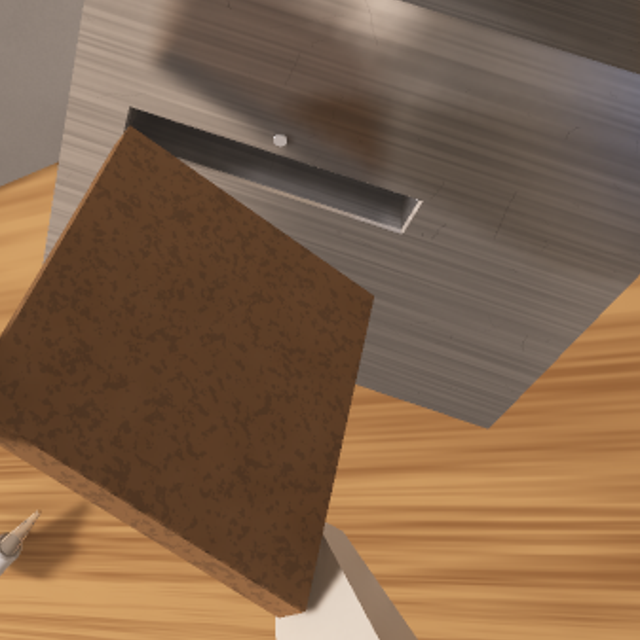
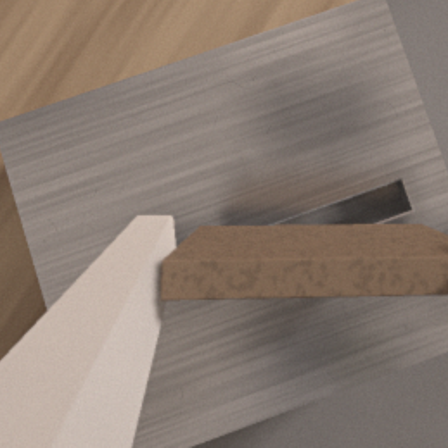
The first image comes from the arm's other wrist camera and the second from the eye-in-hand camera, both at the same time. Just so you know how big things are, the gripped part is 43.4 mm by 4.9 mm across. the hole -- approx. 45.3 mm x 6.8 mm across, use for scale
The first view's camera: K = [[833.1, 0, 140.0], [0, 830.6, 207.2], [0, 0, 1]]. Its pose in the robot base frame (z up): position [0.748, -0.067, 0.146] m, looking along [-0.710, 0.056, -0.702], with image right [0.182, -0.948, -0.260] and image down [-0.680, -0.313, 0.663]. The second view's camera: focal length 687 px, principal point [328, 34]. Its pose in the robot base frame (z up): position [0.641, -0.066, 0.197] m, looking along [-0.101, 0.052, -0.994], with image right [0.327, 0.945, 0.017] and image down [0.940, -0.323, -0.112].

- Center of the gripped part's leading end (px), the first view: [246, 220]
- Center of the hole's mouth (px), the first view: [267, 171]
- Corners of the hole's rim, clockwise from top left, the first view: [131, 109], [419, 201], [400, 231], [124, 141]
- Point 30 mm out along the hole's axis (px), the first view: [231, 318]
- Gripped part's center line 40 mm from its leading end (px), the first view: [153, 459]
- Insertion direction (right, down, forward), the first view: [0.26, -0.66, 0.70]
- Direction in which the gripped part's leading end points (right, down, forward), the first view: [0.35, -0.67, 0.66]
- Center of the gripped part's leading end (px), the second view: [312, 237]
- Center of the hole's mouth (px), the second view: [307, 230]
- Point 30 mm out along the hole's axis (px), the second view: [304, 261]
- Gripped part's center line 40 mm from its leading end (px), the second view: [328, 269]
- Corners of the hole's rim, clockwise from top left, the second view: [200, 251], [401, 179], [412, 210], [210, 282]
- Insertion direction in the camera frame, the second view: [-0.02, 0.11, 0.99]
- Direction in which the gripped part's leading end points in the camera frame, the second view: [-0.08, 0.18, 0.98]
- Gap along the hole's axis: 11.6 mm
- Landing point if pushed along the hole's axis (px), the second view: [312, 227]
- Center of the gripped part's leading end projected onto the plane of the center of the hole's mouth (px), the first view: [259, 169]
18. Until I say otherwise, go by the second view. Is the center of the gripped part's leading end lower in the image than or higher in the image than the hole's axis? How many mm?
Higher, 0.6 mm
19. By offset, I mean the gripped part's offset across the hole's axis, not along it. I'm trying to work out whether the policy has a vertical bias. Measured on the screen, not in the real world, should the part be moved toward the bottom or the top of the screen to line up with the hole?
Bottom
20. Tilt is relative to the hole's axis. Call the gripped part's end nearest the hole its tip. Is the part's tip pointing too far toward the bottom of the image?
Yes
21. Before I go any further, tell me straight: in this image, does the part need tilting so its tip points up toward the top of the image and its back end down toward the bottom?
Yes
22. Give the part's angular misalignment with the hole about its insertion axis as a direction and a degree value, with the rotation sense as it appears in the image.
clockwise 19 deg
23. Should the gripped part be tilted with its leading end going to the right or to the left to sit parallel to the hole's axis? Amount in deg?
Right, 4°
